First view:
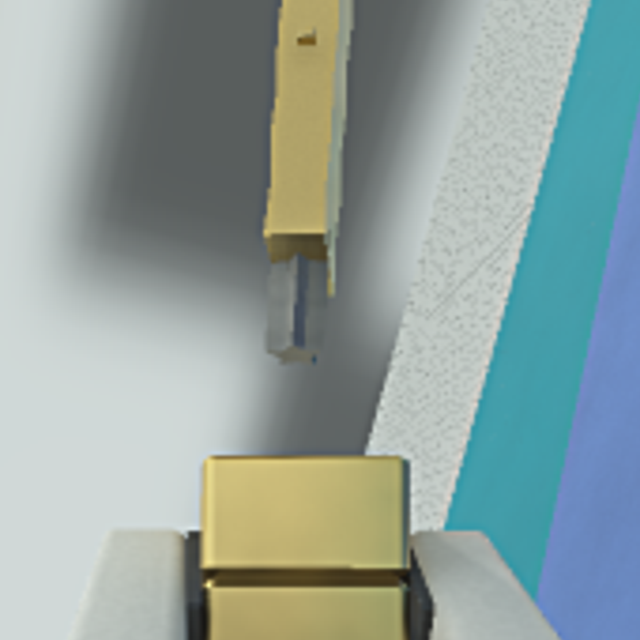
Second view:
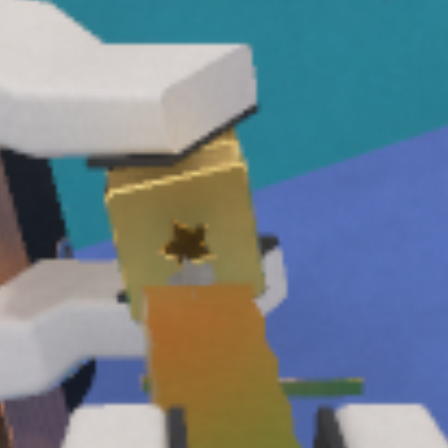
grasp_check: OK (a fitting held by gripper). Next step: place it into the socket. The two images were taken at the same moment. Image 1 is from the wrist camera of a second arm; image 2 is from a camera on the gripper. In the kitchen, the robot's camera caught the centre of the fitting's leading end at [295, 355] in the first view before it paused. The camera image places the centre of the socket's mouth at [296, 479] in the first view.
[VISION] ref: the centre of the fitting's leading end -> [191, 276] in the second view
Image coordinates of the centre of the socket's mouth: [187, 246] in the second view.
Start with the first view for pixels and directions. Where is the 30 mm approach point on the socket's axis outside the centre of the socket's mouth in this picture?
[296, 164]

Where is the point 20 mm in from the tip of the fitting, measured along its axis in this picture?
[308, 150]

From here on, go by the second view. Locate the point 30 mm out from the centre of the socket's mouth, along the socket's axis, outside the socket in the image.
[200, 337]

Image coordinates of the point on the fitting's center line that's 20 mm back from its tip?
[206, 352]

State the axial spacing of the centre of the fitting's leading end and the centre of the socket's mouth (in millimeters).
11.7

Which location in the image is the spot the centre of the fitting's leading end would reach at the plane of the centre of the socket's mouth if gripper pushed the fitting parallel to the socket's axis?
[186, 245]

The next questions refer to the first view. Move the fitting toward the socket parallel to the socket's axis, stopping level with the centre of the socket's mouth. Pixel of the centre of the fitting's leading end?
[294, 479]

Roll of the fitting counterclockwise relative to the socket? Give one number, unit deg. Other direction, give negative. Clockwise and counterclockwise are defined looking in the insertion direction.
-12

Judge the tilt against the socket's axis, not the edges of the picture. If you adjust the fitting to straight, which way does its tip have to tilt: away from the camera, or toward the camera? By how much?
Away from the camera, 2 degrees

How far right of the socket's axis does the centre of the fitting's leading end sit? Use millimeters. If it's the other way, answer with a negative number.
-0.2
